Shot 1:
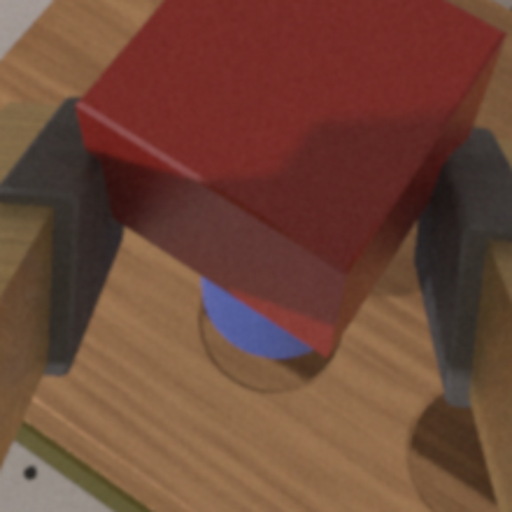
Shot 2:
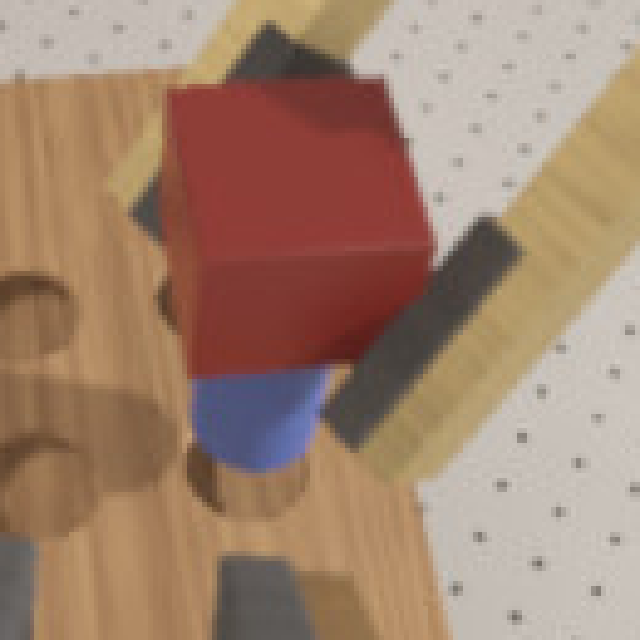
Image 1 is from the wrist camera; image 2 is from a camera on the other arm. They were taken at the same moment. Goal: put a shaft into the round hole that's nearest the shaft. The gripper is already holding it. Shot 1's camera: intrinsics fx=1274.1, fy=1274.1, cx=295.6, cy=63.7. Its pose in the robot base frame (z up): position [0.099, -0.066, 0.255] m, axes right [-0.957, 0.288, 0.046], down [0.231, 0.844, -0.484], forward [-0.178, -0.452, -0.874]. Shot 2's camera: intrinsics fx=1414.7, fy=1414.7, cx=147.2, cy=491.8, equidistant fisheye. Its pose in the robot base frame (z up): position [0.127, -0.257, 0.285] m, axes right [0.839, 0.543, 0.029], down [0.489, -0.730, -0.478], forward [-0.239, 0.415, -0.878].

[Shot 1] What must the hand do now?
It's lined up and straight, so guide it straight in.
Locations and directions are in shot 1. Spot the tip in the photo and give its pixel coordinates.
(277, 284)
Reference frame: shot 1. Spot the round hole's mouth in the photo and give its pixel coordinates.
(273, 318)
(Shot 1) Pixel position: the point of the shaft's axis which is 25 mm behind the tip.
(282, 224)
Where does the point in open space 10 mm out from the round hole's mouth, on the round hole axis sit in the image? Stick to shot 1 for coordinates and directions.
(275, 298)
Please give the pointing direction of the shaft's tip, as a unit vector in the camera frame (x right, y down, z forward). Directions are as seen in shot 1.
[-0.04, 0.48, 0.87]
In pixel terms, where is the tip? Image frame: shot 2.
(253, 416)
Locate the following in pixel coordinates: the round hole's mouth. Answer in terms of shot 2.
(244, 463)
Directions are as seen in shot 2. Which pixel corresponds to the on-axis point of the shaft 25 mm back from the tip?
(266, 339)
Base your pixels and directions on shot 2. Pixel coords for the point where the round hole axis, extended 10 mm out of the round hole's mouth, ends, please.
(249, 437)
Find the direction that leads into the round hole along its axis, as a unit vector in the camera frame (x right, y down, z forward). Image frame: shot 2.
[-0.03, 0.48, 0.88]
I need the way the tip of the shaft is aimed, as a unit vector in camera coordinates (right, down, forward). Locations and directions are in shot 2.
[-0.03, 0.48, 0.88]
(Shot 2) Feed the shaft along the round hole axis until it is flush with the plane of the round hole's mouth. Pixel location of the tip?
(244, 463)
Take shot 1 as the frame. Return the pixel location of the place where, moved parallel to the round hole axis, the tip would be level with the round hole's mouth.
(273, 318)
